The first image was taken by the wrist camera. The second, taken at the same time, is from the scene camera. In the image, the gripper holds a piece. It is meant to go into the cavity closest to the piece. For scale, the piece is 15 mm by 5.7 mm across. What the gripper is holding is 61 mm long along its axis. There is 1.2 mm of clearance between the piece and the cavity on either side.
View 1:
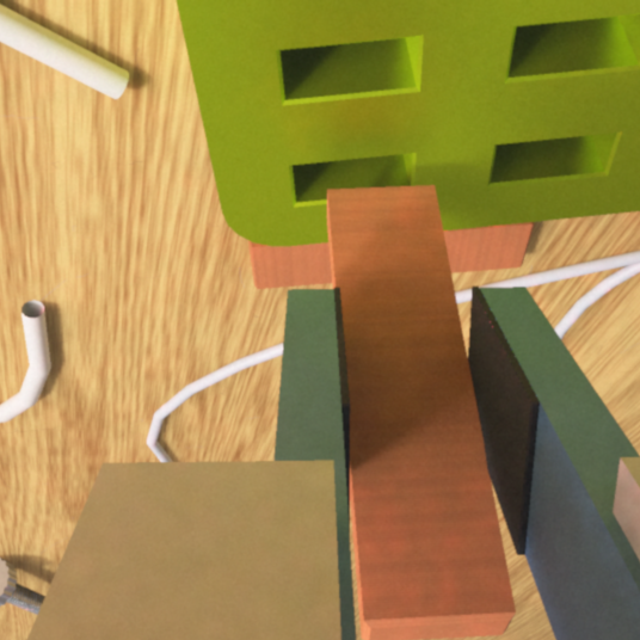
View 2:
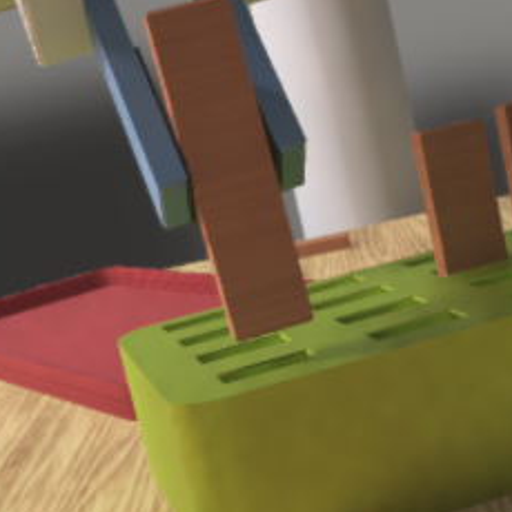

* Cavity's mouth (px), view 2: [266, 366]
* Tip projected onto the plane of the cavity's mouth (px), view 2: [280, 359]
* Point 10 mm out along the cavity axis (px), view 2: [254, 314]
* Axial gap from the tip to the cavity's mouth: 5.7 mm
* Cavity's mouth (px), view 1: [353, 180]
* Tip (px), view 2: [273, 330]
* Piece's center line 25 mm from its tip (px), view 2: [237, 199]
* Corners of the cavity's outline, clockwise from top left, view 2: [216, 374], [305, 350], [317, 357], [226, 383]
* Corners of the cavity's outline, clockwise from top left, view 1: [292, 167], [413, 155], [410, 193], [296, 205]
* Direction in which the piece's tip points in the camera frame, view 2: [0.26, 0.95, 0.17]
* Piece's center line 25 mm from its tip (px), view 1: [398, 341]
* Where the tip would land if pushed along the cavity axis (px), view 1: [374, 169]
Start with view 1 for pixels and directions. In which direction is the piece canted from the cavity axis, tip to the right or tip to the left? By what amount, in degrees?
Right, 1°
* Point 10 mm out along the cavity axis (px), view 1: [360, 233]
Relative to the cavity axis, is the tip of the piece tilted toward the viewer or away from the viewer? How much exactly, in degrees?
Away, 3°
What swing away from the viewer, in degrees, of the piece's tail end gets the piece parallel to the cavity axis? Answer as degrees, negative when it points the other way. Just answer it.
3
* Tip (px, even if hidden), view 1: [379, 198]
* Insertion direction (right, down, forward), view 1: [-0.08, -0.83, 0.56]
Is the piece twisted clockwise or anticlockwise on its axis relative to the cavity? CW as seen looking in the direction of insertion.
Clockwise
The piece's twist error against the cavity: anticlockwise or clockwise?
The twist error is clockwise.
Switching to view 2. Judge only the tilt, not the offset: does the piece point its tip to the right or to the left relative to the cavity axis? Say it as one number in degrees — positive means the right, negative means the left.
2
